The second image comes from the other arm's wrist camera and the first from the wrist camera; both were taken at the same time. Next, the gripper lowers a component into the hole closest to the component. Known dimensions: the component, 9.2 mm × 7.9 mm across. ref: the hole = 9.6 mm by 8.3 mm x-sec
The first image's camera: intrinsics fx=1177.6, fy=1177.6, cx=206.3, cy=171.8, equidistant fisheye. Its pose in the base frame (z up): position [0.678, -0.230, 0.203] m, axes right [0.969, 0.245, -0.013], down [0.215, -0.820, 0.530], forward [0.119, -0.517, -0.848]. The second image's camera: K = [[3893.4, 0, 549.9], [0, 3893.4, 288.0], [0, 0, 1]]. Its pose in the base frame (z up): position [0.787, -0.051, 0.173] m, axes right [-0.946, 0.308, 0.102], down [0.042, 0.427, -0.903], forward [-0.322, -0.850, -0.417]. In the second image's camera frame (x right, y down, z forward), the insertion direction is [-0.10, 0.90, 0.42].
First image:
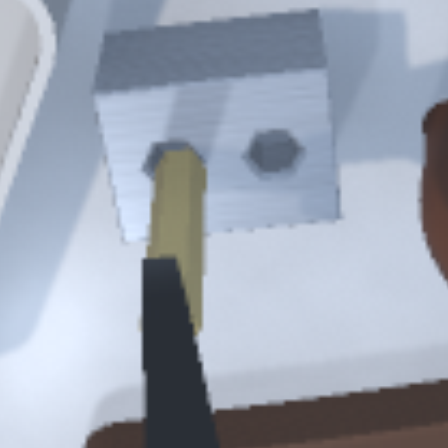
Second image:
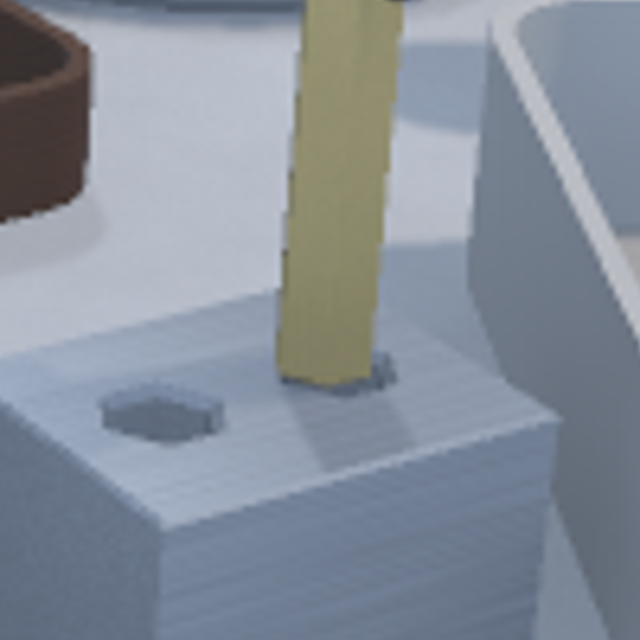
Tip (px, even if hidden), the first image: (180, 167)
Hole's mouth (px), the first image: (173, 165)
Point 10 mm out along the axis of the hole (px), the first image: (171, 196)
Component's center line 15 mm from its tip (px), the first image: (177, 214)
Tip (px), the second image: (321, 367)
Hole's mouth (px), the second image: (336, 367)
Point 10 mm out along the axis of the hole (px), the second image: (345, 262)
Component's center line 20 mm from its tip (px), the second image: (340, 153)
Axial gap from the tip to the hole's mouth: 0.2 mm
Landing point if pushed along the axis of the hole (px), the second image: (321, 369)
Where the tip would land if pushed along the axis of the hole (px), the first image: (180, 166)
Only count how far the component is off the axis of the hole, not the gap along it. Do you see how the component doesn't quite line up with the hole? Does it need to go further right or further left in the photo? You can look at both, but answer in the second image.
It needs to go further right.
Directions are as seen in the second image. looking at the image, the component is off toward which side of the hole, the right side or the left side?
the left side
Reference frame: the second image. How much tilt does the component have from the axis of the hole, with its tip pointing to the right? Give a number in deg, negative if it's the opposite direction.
0
